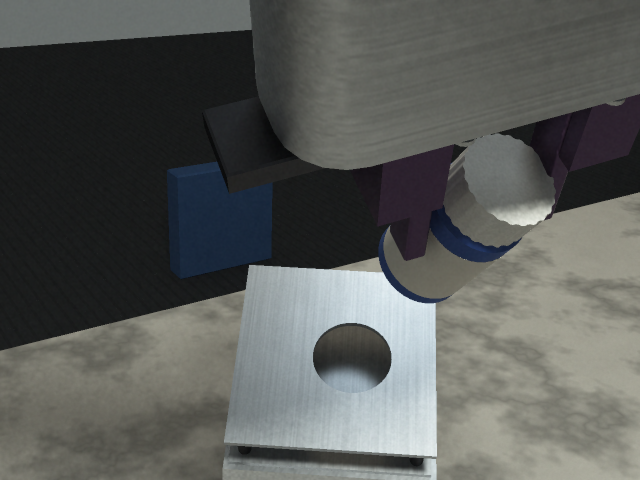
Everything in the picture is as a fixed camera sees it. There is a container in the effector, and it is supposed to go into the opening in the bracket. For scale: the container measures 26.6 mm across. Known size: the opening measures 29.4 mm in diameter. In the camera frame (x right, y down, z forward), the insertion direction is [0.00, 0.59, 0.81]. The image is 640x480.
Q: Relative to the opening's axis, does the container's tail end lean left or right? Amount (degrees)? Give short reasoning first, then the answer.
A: Leading end at [417, 263]
50 mm back along its center line: [507, 180]
If it were straight, that would be at [436, 146]
The difference has a component of 74.3 px right
At about 4.17 px/mm, that's 74.3 / 4.17 = 17.8 mm
Its tail end leans asin(17.8 / 50) = 21° that way, so its leading end points left
=> right, 21°
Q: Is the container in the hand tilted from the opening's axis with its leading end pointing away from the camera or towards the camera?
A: away
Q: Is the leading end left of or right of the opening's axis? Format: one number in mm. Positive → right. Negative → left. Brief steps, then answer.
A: Leading end at [417, 263], opening at [352, 356]
Gap along the axis ≈ 79.4 mm
Pushed straight in, it lands at [397, 386]
Its miss has a component of 48.5 px right
Scale that way ≈ 2.73 px/mm
Offset = 48.5 / 2.73 = 17.8 mm
=> +17.8
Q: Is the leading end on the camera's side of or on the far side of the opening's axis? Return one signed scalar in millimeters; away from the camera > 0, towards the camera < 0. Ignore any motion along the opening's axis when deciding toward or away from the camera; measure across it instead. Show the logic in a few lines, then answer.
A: Leading end at [417, 263], opening at [352, 356]
Gap along the axis ≈ 79.4 mm
Pushed straight in, it lands at [397, 386]
Its miss has a component of 23.8 px towards the camera
Scale that way ≈ 2.43 px/mm
Offset = 23.8 / 2.43 = 9.8 mm
=> -9.8
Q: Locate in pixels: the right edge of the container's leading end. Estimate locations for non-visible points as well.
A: [452, 273]
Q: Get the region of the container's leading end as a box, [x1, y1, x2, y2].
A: [382, 228, 452, 299]
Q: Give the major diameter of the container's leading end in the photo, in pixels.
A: 78 px
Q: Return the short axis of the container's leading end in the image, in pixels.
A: 63 px
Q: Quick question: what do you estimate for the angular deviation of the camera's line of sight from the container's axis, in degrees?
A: 36°
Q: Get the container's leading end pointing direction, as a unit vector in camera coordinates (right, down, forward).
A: [-0.34, 0.42, 0.84]
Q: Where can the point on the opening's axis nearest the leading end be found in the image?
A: [360, 229]
